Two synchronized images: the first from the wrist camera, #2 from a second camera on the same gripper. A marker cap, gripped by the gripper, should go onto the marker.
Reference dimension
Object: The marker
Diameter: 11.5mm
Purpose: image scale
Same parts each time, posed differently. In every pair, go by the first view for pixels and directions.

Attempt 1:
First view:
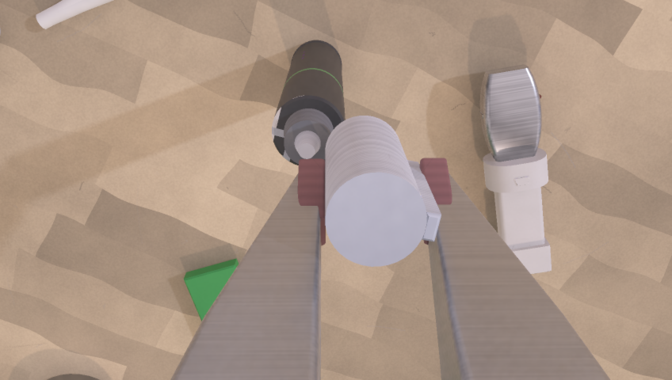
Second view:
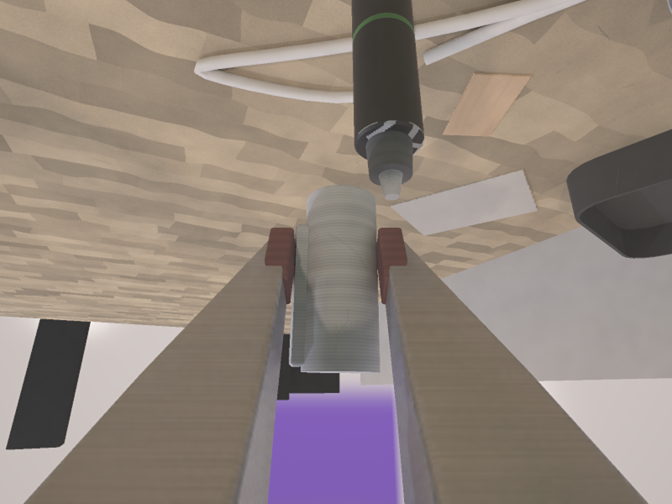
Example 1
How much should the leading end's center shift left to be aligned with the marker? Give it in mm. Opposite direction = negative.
+11.8

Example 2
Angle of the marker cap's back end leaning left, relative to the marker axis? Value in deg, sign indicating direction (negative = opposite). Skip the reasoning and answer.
-1

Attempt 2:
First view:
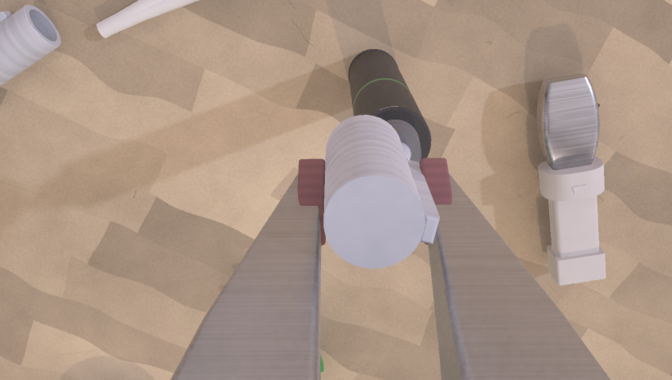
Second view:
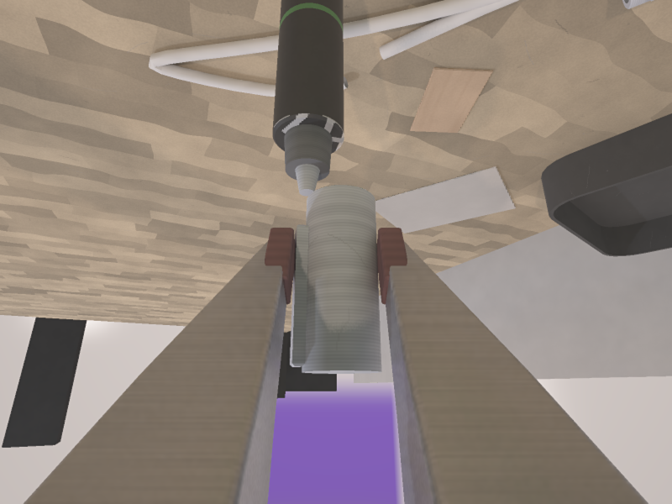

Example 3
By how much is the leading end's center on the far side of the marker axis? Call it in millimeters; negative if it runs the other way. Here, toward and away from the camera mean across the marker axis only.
-4.4

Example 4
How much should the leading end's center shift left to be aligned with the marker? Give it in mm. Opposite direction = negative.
-6.9

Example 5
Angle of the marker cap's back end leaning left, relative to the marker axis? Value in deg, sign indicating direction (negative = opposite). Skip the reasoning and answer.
0

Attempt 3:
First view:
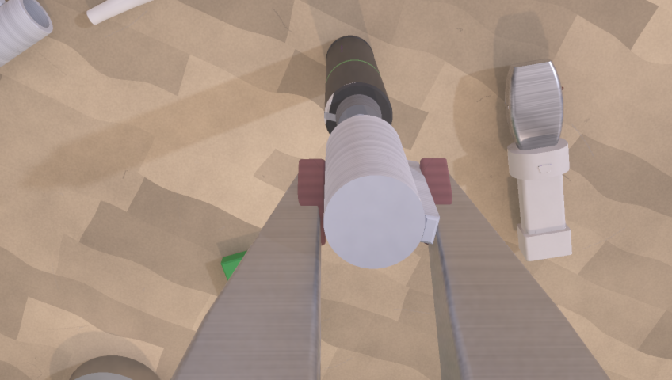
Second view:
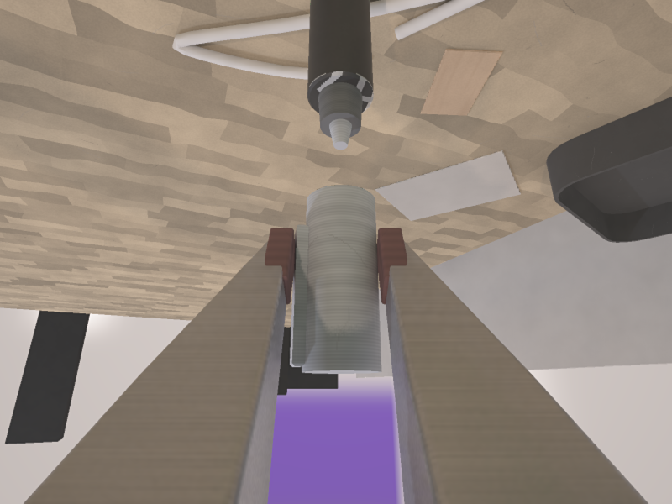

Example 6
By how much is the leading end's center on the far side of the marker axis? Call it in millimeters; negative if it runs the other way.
0.0

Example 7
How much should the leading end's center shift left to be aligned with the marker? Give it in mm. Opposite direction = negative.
0.0

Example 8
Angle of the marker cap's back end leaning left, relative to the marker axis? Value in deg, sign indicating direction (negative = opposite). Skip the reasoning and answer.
0

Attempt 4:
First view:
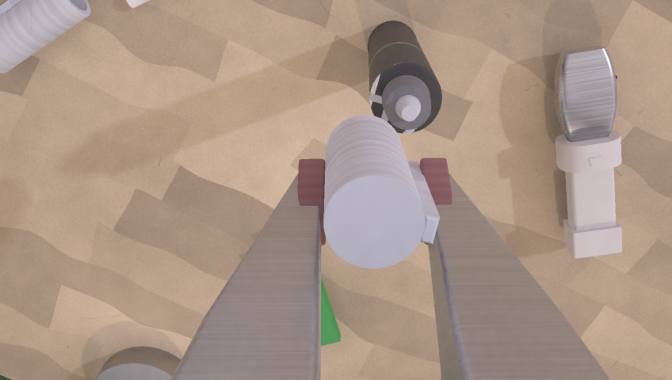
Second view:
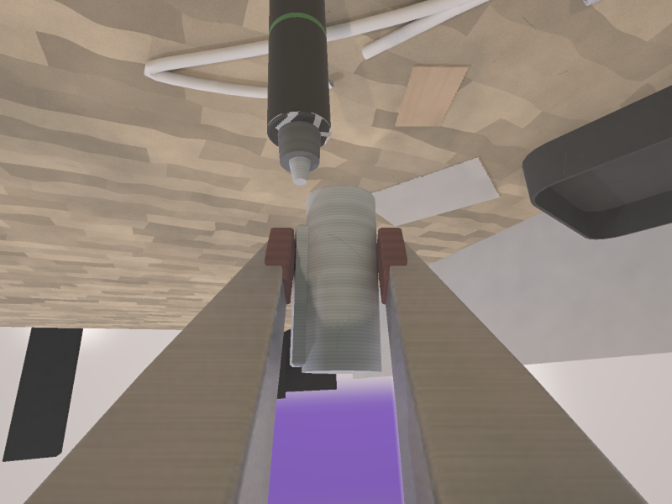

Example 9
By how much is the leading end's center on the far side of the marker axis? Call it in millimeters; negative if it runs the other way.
+4.6

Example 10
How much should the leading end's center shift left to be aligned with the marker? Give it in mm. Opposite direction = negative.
-10.6

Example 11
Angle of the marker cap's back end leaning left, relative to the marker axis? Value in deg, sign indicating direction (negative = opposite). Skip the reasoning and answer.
-3

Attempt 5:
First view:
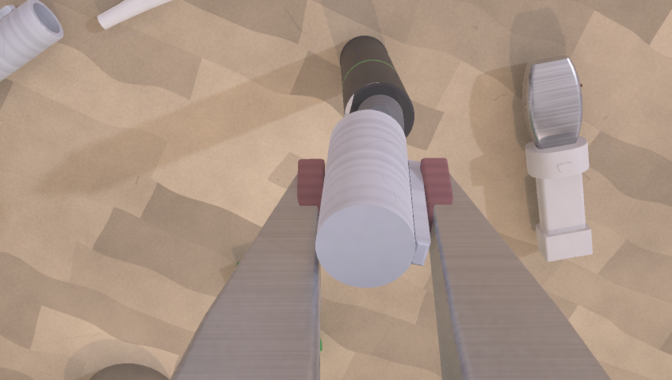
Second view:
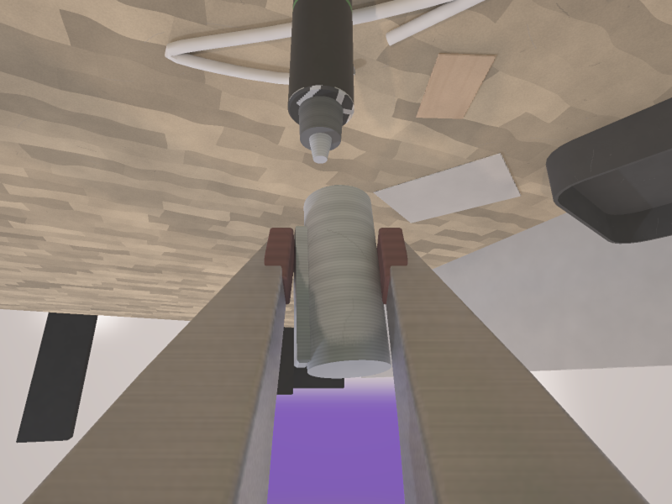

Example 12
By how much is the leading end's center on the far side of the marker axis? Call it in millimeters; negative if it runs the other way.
-1.8

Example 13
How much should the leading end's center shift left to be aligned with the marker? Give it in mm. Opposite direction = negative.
-3.9

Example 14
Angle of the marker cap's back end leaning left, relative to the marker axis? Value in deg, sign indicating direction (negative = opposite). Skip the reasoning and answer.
+5
